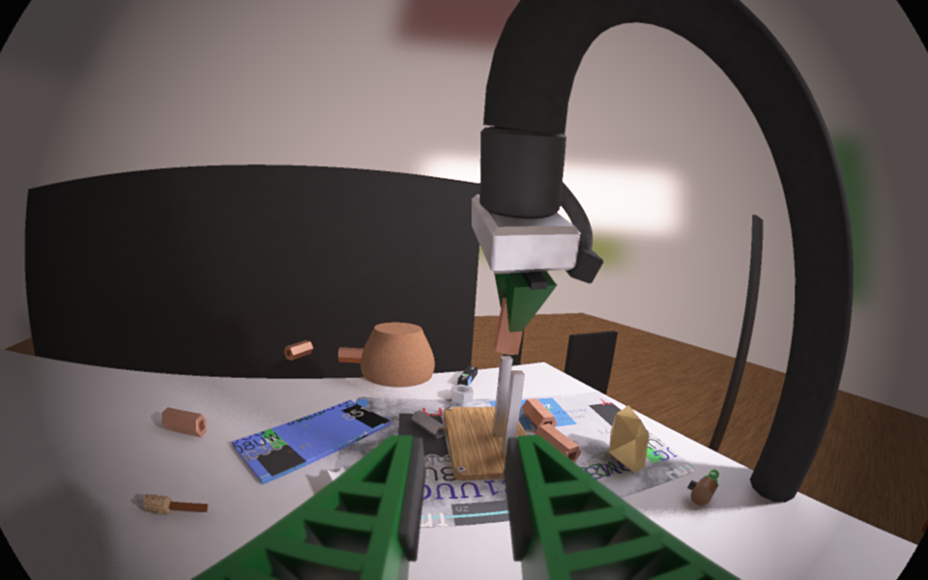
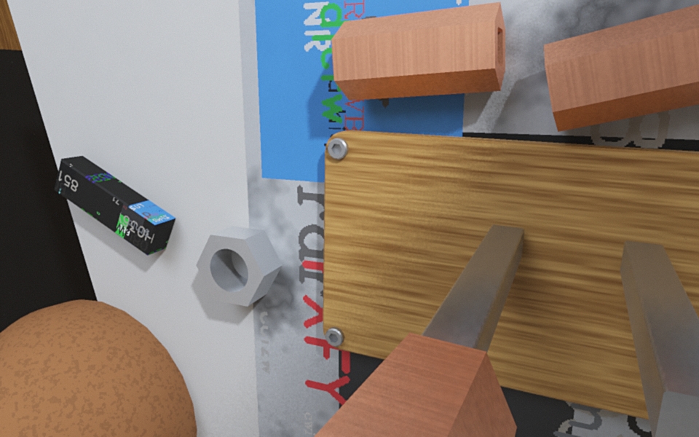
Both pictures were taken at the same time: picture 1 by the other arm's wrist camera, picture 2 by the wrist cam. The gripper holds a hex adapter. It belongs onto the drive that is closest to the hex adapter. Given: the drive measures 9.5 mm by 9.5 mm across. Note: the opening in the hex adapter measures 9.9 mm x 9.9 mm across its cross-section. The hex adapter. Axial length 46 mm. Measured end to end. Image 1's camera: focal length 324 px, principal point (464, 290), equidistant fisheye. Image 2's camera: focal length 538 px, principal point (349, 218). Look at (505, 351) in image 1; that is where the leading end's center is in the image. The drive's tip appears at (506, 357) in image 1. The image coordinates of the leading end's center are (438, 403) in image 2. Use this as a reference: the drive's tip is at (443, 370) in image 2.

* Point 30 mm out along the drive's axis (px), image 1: (509, 325)
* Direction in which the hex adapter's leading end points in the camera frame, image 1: [-0.17, 0.98, 0.10]
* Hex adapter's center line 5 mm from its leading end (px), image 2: (430, 418)
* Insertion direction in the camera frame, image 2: [0.39, -0.22, 0.89]
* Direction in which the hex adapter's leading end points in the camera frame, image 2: [0.39, -0.12, 0.91]
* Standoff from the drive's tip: 6.7 mm
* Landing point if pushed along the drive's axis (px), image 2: (448, 381)
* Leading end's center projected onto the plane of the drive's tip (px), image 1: (504, 358)

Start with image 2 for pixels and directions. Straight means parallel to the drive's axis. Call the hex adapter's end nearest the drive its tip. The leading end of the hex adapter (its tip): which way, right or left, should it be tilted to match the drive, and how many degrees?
Left, 2°

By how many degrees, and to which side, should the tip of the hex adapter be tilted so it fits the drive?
2° to the left

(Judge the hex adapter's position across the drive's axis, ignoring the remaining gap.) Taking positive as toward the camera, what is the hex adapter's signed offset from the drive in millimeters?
-1.4 mm

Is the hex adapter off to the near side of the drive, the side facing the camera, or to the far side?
far

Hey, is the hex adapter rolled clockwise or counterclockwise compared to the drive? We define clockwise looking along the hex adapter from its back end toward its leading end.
Clockwise

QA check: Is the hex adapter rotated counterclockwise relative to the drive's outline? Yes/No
No

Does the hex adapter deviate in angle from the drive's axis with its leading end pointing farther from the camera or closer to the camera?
Farther

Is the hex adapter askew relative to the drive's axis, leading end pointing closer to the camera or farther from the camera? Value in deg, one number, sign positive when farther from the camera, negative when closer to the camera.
5
